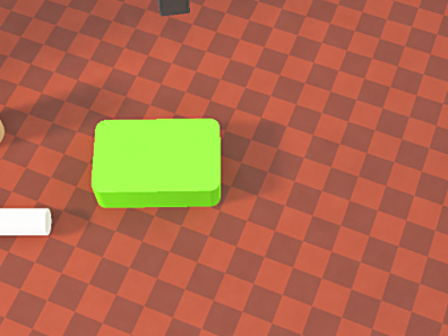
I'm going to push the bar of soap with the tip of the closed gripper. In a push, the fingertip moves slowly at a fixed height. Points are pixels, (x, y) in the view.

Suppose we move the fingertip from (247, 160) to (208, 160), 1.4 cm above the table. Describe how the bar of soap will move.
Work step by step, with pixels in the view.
In the view, it goes mostly left.
The center of mass is at (158, 163).
The push's line passes through the center of mass.
Pushing left, through the center of mass, slides it with almost no turn.
Answer: It slides along with almost no turn.
